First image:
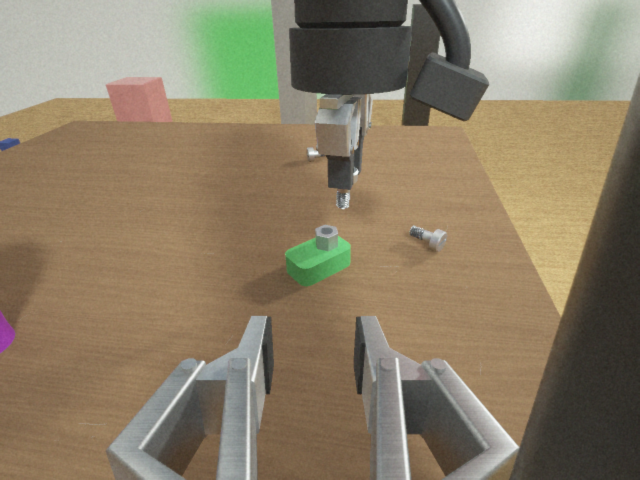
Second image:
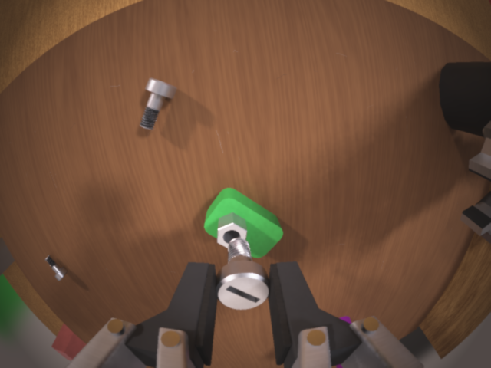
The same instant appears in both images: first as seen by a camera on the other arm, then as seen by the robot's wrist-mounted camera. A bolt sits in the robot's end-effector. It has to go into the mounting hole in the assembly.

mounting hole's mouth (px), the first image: [326, 230]
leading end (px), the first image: [342, 205]
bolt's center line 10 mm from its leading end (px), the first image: [343, 194]
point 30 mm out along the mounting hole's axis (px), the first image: [325, 198]
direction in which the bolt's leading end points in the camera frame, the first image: [-0.02, 0.82, 0.57]
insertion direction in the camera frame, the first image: [0.04, 0.83, 0.55]
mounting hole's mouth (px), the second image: [231, 237]
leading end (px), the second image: [238, 246]
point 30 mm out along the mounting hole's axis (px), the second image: [233, 272]
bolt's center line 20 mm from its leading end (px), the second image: [241, 275]
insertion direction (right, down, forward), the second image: [-0.07, -0.35, 0.93]
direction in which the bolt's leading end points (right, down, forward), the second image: [-0.08, -0.29, 0.95]
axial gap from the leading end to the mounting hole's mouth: 26.8 mm
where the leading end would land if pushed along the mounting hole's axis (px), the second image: [236, 217]
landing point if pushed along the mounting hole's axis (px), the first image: [342, 235]
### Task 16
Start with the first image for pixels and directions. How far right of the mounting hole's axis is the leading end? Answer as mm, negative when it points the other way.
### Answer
12.6
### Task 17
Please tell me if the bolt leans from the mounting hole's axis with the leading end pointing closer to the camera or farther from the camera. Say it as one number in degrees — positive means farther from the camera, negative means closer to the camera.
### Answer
1
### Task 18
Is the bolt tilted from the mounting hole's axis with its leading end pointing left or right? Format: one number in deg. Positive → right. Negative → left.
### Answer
-3
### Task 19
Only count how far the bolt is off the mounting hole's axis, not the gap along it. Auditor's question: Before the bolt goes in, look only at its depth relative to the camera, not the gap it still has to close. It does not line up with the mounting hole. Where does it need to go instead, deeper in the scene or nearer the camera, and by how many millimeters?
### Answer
Deeper in the scene, 6.6 mm
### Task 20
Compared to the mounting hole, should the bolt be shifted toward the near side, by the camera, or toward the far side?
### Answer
Toward the far side, 6.6 mm.
